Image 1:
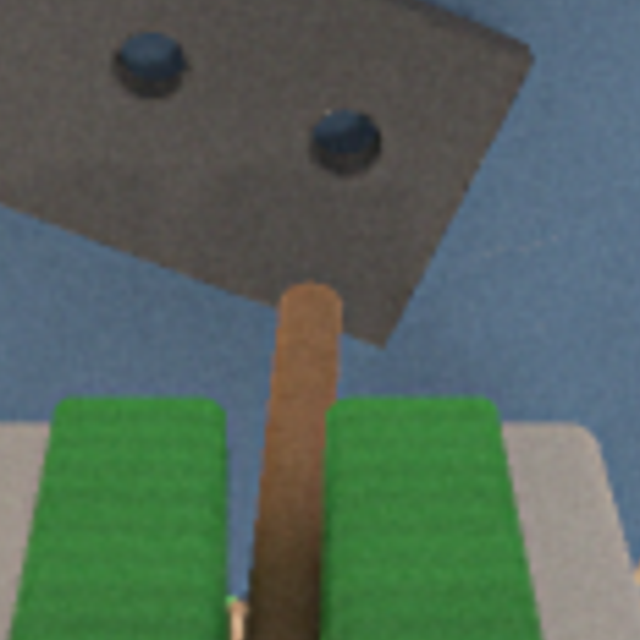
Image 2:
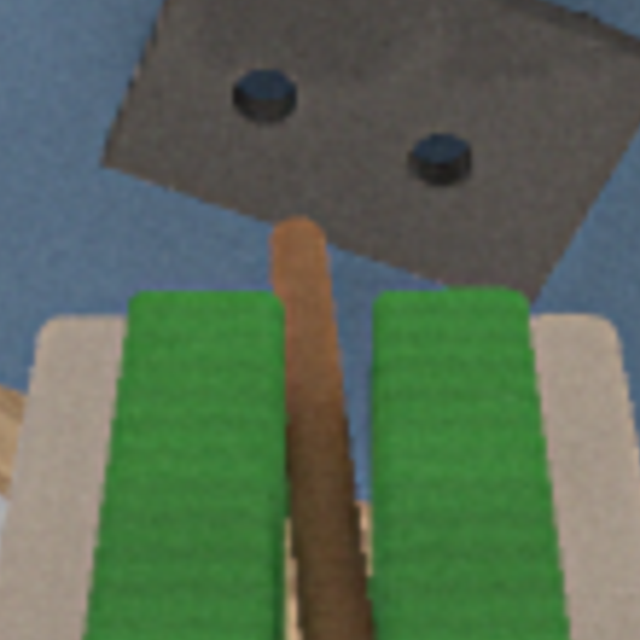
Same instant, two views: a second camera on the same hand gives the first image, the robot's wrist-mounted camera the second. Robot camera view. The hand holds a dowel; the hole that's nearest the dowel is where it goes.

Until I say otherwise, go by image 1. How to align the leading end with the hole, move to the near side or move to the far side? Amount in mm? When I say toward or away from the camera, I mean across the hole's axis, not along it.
near side, 1.7 mm
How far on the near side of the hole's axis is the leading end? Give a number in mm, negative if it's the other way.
-1.7
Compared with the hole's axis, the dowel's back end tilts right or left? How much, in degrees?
left, 4°
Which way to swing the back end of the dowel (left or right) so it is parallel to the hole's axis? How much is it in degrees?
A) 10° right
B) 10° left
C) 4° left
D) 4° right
D
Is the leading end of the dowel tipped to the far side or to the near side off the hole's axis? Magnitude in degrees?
near side, 6°
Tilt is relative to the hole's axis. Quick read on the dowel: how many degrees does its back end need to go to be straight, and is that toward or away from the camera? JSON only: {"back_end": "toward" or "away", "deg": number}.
{"back_end": "toward", "deg": 6}
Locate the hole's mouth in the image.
(346, 144)
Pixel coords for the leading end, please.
(311, 306)
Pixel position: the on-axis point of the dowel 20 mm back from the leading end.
(295, 481)
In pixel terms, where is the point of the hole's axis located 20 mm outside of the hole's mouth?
(355, 250)
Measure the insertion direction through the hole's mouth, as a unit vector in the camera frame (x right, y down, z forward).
[0.00, -0.37, 0.93]
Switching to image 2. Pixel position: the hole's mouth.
(264, 99)
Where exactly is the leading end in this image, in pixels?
(297, 240)
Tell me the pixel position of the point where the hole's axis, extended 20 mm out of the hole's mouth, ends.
(257, 224)
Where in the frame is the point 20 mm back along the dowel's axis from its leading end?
(311, 380)
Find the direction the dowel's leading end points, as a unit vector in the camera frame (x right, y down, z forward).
[-0.07, -0.47, 0.88]
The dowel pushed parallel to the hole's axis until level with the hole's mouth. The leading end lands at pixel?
(301, 80)
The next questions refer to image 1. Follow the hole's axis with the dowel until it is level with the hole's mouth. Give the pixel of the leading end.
(305, 165)
